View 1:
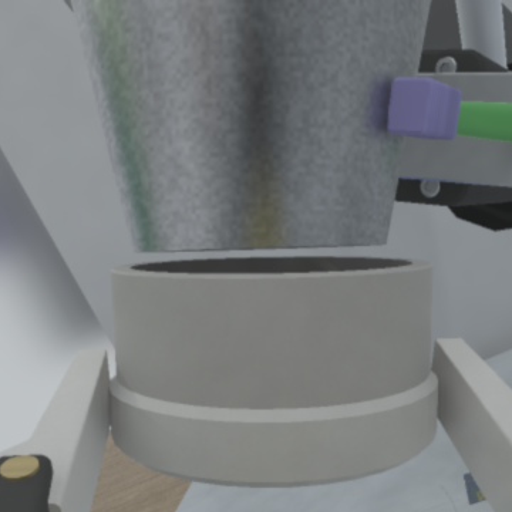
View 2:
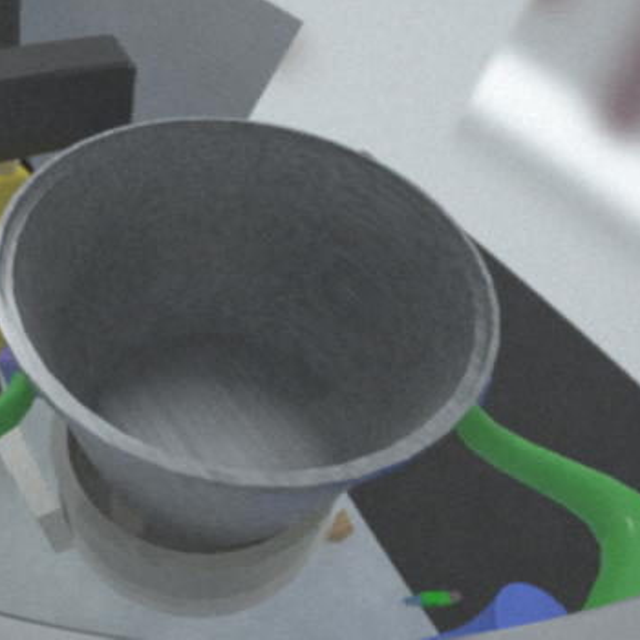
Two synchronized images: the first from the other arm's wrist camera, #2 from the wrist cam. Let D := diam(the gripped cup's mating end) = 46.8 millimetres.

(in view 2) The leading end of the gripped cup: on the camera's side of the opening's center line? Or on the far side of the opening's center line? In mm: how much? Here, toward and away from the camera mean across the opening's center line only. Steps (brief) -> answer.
View 2: leading end at (216, 427), opening at (200, 429)
View 1: leading end at (260, 248), opening at (271, 263)
Let g be the gap along the axis, d the offset away from view 2's camera, and s the offset to the right in view 2
s ≈ 3.0 mm
In view 2 it looks 0.7 mm out along the axis: 0.53 g + 0.85 d - 0.02 s = 0.7
In view 1 it looks 2.8 mm out along the axis: 1.0 g - 0.05 d + 0.03 s = 2.8
Solving: g = 2.7 mm, d = -0.8 mm
=> 0.8 mm to the camera's side
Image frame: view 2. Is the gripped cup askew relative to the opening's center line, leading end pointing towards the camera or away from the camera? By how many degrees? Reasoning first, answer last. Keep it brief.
If it were straight, the gripped cup would be seen about 32° from end-on
It's seen about 31° from end-on
Its tail end leans 32 - 31 = 1° towards the camera, so its leading end points away from the camera
=> 1° away
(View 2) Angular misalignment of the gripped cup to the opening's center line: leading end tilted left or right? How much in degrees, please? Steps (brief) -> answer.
Leading end at (216, 427)
30 mm back along its center line: (238, 324)
If it were straight, that would be at (231, 319)
The difference has a component of 7.2 px right
At about 6.81 px/mm, that's 7.2 / 6.81 = 1.1 mm
Its tail end leans asin(1.1 / 30) = 2° that way, so its leading end points left
=> 2° left
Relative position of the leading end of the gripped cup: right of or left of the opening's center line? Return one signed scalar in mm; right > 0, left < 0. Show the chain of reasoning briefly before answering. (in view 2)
Leading end at (216, 427), opening at (200, 429)
Gap along the axis ≈ 2.7 mm
Pushed straight in, it lands at (215, 434)
Its miss has a component of 15.6 px right
Scale that way ≈ 5.27 px/mm
Offset = 15.6 / 5.27 = 3.0 mm
=> +3.0
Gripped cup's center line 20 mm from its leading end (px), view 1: (256, 138)
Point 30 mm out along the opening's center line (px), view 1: (268, 93)
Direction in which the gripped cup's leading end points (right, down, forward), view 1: [0.03, 0.99, 0.13]
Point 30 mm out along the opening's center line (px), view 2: (211, 325)
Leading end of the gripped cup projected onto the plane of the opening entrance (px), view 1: (260, 263)
